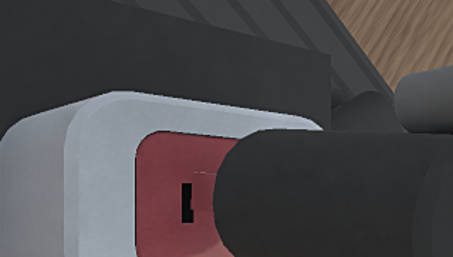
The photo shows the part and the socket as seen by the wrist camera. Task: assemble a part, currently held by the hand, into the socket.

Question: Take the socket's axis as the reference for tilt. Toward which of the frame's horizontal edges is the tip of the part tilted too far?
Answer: Toward the top edge
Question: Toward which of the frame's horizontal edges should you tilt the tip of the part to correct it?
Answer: Toward the bottom edge
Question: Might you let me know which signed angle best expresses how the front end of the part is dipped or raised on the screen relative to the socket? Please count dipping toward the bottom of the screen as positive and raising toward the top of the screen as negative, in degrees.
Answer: -6°
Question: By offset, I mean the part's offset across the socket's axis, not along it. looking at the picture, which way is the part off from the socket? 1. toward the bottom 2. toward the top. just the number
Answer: 2
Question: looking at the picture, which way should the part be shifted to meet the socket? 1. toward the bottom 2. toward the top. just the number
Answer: 1
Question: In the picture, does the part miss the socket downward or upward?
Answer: It misses upward in the picture.
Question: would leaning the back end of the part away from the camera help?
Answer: no
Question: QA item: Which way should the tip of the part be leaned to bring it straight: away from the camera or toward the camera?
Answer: The tip should be leaned 2° away from the camera.
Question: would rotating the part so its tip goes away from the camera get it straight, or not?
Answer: yes
